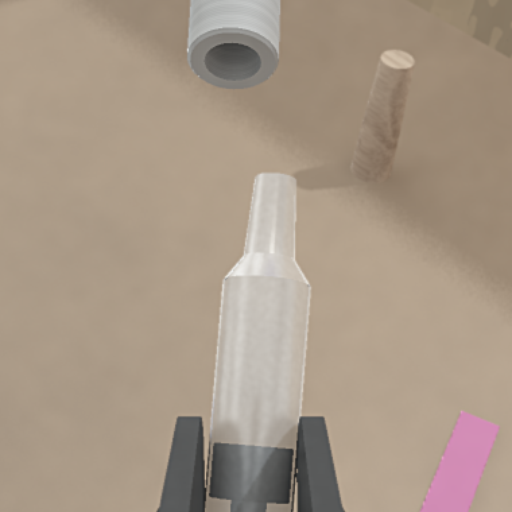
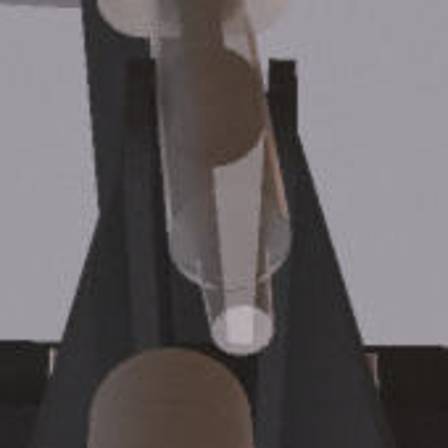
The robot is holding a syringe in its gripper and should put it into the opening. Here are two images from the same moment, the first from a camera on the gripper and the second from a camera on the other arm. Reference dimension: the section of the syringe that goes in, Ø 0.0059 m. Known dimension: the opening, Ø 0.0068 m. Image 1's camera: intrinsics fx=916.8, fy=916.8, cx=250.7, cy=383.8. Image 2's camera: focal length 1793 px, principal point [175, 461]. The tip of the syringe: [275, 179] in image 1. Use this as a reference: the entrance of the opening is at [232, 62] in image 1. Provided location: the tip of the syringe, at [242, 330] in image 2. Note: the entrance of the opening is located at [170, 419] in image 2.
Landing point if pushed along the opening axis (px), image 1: [278, 64]
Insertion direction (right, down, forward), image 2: [0.00, 0.44, -0.90]
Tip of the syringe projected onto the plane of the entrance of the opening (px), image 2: [250, 416]
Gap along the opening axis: 16 mm
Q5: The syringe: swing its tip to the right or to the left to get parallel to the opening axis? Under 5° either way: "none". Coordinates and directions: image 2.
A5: none
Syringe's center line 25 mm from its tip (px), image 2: [218, 156]
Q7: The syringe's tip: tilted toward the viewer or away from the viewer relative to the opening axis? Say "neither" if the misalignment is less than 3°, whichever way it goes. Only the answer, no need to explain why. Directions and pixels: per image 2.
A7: Away
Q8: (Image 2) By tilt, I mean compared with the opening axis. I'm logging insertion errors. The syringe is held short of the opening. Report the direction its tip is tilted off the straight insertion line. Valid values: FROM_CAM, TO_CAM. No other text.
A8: FROM_CAM
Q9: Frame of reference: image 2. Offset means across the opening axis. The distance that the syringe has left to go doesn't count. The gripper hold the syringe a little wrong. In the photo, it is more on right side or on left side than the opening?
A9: Right side
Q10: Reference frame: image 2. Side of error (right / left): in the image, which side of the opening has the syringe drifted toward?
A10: Right
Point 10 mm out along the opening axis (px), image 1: [229, 133]
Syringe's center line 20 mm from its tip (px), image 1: [261, 352]
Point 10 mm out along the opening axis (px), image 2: [170, 362]
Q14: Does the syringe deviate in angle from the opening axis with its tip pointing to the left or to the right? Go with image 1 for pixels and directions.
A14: Right
